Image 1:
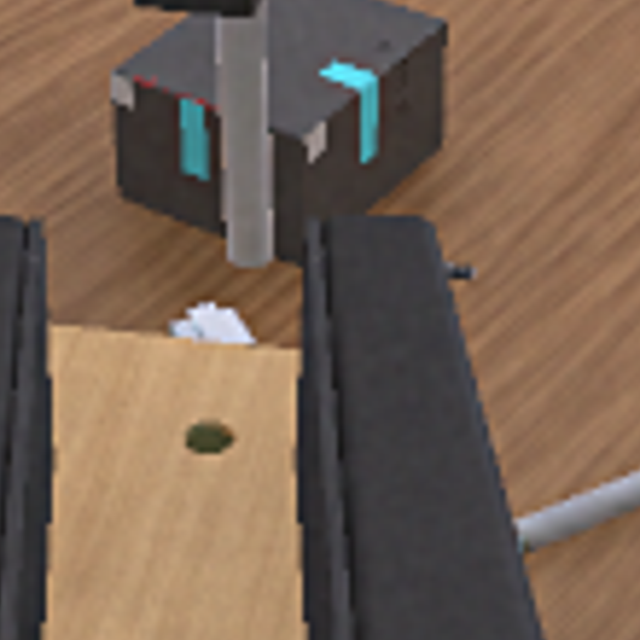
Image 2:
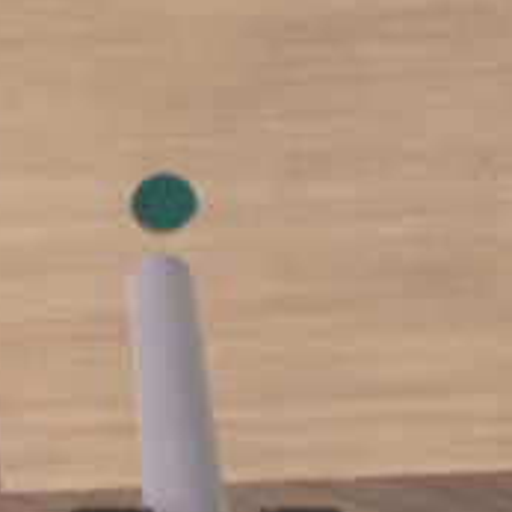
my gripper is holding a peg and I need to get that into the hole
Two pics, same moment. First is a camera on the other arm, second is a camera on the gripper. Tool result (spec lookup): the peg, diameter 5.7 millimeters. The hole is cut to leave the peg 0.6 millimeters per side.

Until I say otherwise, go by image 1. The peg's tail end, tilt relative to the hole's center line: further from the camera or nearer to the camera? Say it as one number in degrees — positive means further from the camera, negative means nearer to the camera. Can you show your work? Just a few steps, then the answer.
If it were straight, the peg would be seen about 55° from end-on
It's seen about 52° from end-on
Its tail end leans 55 - 52 = 3° nearer to the camera, so its tip points further from the camera
=> -3
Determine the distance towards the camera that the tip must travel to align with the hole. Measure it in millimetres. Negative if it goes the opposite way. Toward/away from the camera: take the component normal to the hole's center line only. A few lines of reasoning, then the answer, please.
Image 1: tip at [250, 257], hole at [208, 438]
Image 2: tip at [161, 281], hole at [164, 205]
Let g be the gap along the axis, d the offset away from image 1's camera, and s the offset to the right in image 1
s ≈ 6.2 mm
In image 1 it looks 21.8 mm out along the axis: 0.77 g + 0.64 d - 0.01 s = 21.8
In image 2 it looks -0.2 mm across the axis (right is positive): -0.96 d - 0.29 s = -0.2
Solving: g = 29.8 mm, d = -1.7 mm
=> -1.7
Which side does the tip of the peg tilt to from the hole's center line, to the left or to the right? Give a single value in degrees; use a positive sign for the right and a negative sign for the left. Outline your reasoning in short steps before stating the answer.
Tip at [250, 257]
30 mm back along its center line: [240, 49]
If it were straight, that would be at [244, 41]
The difference has a component of 3.8 px to the left
At about 8.79 px/mm, that's 3.8 / 8.79 = 0.4 mm
Its tail end leans asin(0.4 / 30) = 1° that way, so its tip points to the right
=> 1
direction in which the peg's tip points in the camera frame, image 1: [0.06, 0.73, 0.68]
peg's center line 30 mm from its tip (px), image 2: [182, 475]
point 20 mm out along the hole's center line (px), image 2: [164, 296]
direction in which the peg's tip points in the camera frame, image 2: [-0.07, -0.65, 0.76]
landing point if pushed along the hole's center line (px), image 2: [162, 144]
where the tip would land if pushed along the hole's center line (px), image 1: [256, 444]
